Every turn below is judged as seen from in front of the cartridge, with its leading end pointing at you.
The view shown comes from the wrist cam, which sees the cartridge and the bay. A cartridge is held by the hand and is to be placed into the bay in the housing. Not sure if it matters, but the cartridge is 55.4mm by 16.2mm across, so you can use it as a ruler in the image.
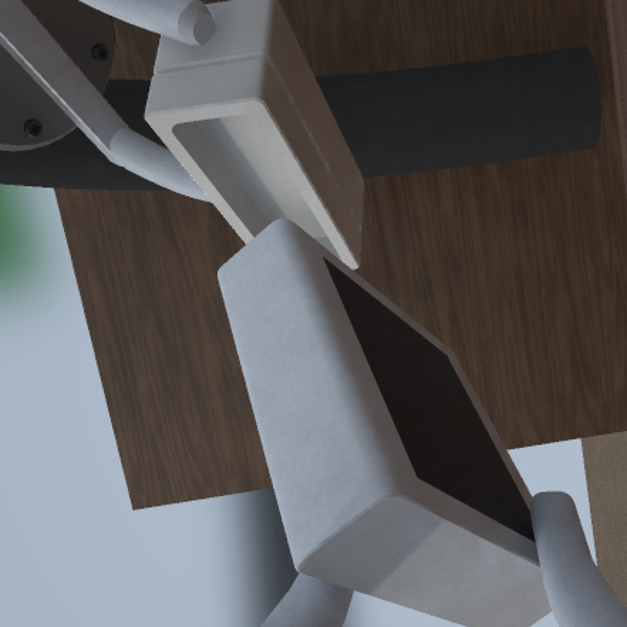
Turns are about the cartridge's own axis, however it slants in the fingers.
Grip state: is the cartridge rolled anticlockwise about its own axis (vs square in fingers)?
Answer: no
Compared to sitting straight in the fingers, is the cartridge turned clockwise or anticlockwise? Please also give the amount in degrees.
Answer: clockwise, 34°
